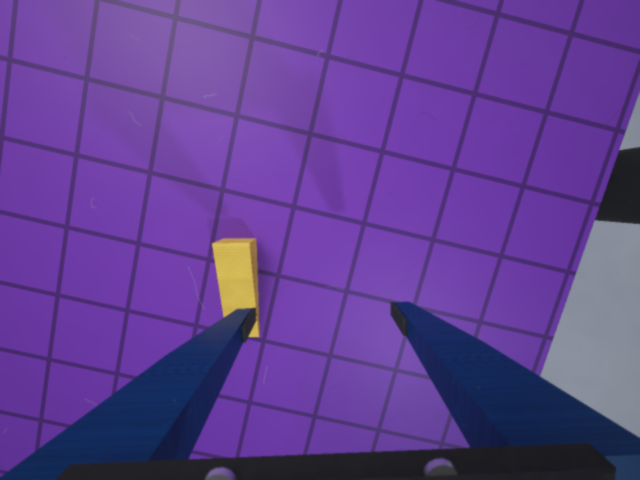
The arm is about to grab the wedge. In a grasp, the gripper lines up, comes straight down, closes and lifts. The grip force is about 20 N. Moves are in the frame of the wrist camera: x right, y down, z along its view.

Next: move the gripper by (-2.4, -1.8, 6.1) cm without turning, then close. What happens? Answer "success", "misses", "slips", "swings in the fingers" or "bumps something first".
bumps something first

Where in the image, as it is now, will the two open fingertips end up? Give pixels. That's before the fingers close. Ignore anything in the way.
(238, 265) and (334, 261)
